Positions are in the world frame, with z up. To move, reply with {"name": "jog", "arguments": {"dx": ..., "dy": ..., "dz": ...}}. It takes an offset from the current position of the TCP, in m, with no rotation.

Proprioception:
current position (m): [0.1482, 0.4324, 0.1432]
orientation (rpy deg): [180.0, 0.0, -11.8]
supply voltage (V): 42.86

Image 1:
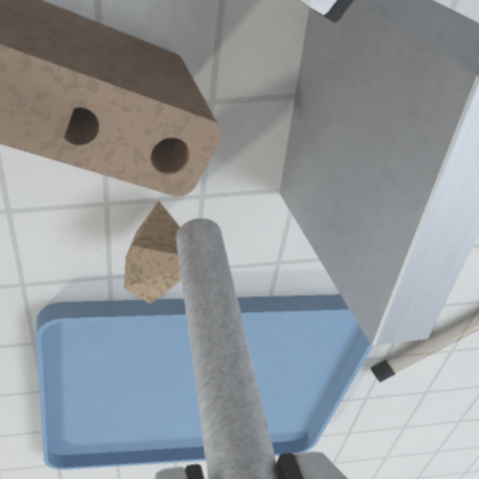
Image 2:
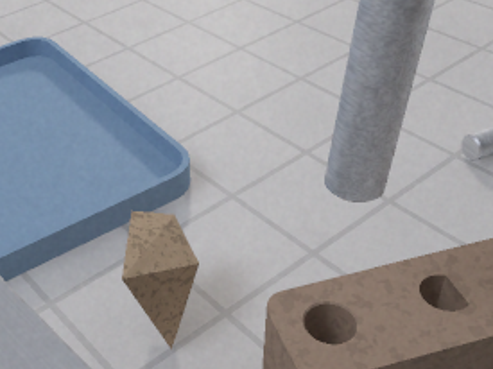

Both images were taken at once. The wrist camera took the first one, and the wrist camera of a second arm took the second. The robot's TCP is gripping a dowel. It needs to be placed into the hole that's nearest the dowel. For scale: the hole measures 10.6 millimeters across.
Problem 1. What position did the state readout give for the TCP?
[0.1482, 0.4324, 0.1432]
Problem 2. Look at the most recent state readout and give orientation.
[180.0, 0.0, -11.8]
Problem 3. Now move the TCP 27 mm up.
{"name": "jog", "arguments": {"dx": 0.0000, "dy": 0.0000, "dz": 0.0270}}
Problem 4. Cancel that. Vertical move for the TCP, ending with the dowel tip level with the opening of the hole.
{"name": "jog", "arguments": {"dx": 0.0000, "dy": 0.0000, "dz": -0.0359}}
